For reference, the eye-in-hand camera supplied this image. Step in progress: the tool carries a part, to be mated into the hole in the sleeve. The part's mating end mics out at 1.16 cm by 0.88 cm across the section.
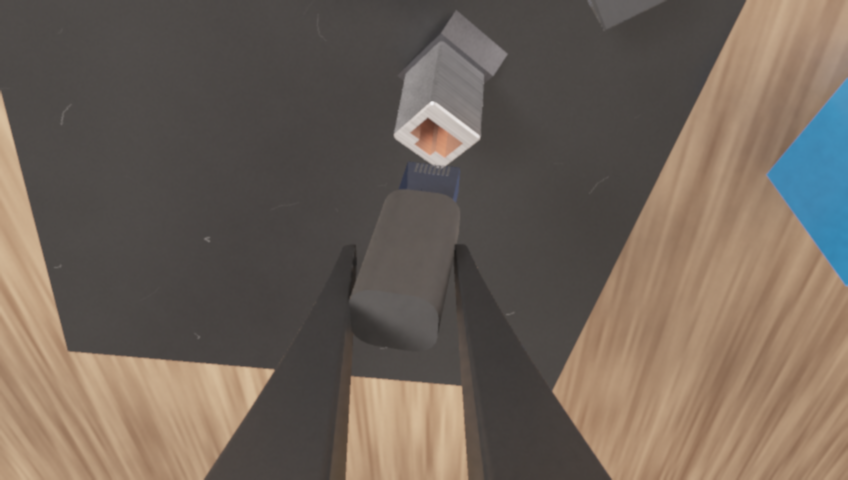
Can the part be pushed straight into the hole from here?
Not yet. Tilt the part's tail end 5° to the right and 9° further from the camera, pivoting on its leading end. Turn it 40° clockwise, as seen from its tail end. Shift the part 11 mm further from the camera. Then push it straight in.
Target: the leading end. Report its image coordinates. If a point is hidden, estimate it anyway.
(433, 176)
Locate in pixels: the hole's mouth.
(436, 138)
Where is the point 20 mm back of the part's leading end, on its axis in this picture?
(418, 232)
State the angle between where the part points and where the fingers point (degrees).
11
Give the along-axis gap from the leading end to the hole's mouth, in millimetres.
26
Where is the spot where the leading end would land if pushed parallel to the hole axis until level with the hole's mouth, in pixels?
(442, 103)
